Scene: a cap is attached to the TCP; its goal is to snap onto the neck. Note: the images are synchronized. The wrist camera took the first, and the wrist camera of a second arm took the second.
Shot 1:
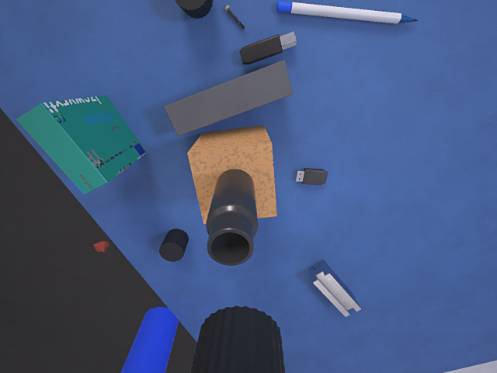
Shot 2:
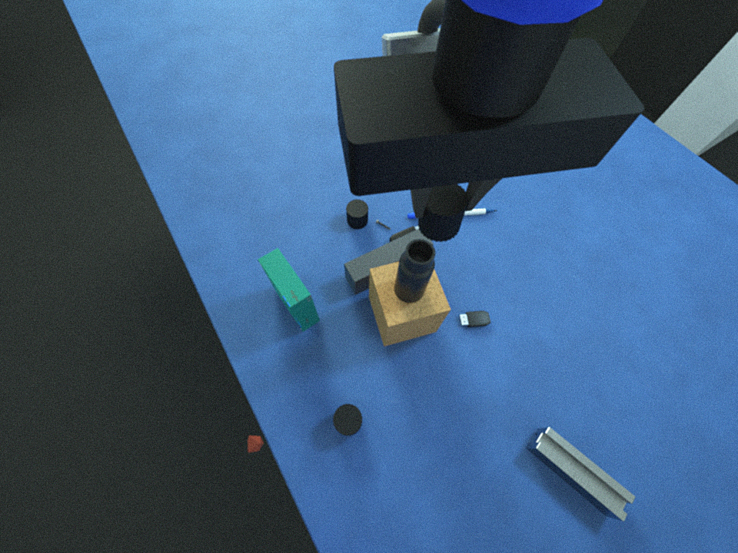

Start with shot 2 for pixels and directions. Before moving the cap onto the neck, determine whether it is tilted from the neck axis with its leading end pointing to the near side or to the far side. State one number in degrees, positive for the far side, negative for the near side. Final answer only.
-2

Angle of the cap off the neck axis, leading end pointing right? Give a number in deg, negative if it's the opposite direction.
+4

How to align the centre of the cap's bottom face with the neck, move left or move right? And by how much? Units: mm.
left, 7.6 mm

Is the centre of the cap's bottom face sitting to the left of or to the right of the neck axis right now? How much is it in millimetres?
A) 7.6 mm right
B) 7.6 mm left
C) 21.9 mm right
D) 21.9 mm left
A
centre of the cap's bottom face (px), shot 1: (240, 335)
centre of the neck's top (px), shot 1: (230, 248)
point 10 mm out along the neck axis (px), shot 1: (229, 260)
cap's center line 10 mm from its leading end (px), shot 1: (238, 362)
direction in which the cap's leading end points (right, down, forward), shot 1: [0.02, -0.37, 0.93]
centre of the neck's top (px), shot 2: (420, 251)
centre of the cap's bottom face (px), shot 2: (438, 224)
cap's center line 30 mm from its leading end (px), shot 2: (444, 198)
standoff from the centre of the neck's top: 47.6 mm
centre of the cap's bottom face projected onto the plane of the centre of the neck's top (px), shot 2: (428, 254)
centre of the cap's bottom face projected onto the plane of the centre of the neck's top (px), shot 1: (241, 254)

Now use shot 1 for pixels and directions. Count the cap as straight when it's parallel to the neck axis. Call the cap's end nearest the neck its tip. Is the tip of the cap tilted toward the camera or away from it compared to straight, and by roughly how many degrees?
Away from the camera, 3°

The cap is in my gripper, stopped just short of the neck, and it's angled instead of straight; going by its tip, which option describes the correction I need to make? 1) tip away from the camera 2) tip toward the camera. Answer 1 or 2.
2
